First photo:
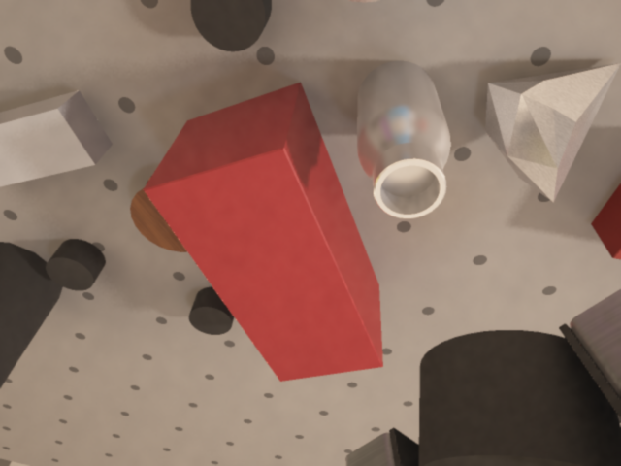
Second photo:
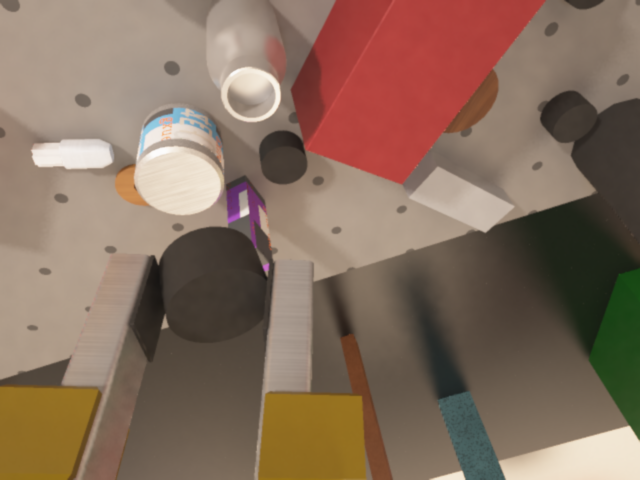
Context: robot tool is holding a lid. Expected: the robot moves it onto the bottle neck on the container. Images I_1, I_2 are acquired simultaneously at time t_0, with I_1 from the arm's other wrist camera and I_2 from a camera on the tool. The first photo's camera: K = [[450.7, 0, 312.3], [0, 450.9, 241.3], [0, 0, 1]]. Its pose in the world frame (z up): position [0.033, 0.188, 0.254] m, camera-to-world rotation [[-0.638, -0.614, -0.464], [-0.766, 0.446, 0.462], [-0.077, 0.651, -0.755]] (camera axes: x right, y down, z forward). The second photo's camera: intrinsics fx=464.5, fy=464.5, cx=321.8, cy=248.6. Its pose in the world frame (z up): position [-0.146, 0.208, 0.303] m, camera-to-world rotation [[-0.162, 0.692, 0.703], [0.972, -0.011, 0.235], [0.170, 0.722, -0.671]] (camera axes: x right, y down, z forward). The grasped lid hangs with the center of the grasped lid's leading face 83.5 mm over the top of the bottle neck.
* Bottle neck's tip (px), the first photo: x=409, y=191
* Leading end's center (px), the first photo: x=506, y=370
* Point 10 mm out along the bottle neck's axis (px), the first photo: x=412, y=208
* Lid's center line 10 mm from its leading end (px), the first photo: x=513, y=429
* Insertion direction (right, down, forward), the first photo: [0.08, -0.65, 0.76]
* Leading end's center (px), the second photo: x=209, y=264
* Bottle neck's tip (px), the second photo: x=251, y=96
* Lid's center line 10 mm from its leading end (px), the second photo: x=215, y=287
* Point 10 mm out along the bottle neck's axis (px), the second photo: x=253, y=109
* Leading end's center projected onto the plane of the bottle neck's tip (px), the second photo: x=207, y=117
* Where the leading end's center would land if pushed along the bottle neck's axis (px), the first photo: x=440, y=140

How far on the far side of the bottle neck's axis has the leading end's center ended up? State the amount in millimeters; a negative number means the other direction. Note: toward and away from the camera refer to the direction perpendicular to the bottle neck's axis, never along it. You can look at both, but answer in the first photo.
-16.4

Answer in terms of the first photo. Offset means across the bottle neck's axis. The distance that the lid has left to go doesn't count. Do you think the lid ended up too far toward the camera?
Yes

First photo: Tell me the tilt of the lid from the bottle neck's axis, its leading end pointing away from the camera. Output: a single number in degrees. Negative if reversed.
-8

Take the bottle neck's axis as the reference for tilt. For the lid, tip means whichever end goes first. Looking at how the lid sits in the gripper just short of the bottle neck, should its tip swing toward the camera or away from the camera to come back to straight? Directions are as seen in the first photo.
Its tip should swing 8° away from the camera.

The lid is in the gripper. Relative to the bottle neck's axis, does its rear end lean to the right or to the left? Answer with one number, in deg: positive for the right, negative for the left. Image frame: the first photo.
-8

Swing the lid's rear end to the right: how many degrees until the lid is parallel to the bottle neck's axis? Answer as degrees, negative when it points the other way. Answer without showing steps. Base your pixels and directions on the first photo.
8

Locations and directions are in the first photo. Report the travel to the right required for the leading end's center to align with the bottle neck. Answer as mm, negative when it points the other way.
-12.9

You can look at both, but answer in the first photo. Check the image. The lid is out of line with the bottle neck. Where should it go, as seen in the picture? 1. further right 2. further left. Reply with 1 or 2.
2
